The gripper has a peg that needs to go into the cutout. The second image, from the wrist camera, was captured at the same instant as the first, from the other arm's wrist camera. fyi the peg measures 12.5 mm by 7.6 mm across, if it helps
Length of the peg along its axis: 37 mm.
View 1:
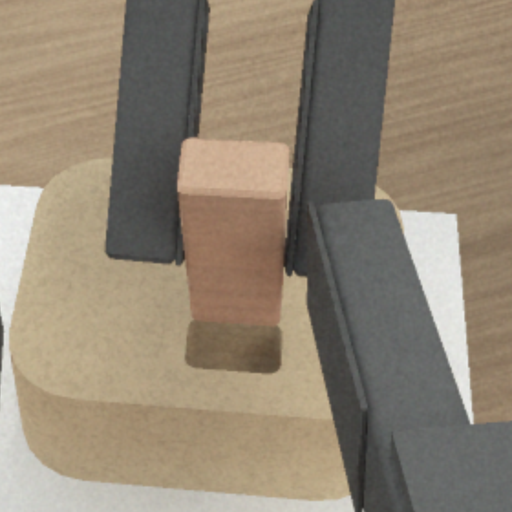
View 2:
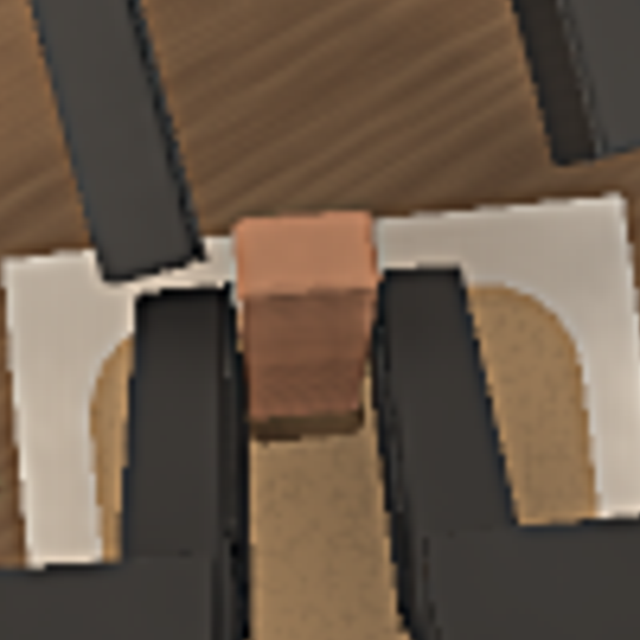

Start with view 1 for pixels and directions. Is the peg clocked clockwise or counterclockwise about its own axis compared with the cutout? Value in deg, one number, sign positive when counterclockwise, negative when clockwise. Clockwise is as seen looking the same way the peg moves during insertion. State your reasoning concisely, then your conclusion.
Across its bottom, its midline runs from [197, 298] to [277, 303]
Matched to the cutout, that would run from [197, 298] to [277, 302]
So it's rolled about 1° clockwise
So: -1

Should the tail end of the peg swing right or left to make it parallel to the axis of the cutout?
right

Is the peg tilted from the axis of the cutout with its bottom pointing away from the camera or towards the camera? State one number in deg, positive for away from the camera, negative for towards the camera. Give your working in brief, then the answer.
Bottom at [237, 300]
30 mm back along its center line: [234, 195]
If it were straight, that would be at [247, 149]
The difference has a component of 41.5 px towards the camera
At about 5.87 px/mm, that's 41.5 / 5.87 = 7.1 mm
Its tail end leans asin(7.1 / 30) = 14° that way, so its bottom points away from the camera
So: 14

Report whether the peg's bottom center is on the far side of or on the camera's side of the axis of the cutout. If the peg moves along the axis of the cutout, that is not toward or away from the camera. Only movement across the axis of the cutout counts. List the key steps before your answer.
Bottom at [237, 300], cutout at [234, 345]
Gap along the axis ≈ 12.1 mm
Pushed straight in, it lands at [233, 351]
Its miss has a component of 5.4 px towards the camera
Scale that way ≈ 5.4 px/mm
Offset = 5.4 / 5.4 = 1.0 mm
So: camera's side

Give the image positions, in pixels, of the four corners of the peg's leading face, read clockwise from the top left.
[199, 278], [278, 283], [275, 324], [195, 318]

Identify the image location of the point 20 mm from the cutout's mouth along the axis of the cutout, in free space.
[239, 259]

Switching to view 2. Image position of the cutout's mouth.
[302, 400]

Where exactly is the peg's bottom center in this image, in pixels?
[301, 384]

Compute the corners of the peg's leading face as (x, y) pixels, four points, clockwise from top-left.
[248, 361], [348, 353], [354, 407], [253, 415]

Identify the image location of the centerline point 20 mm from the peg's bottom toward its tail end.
[303, 319]

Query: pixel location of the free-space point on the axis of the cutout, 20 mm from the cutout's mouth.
[302, 387]

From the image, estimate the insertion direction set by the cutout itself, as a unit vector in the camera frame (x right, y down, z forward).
[0.04, 0.13, 0.99]

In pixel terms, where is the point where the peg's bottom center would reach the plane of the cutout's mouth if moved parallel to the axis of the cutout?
[301, 392]

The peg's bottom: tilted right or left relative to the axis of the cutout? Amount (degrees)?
1° left

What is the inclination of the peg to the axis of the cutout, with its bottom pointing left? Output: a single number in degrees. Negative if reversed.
1
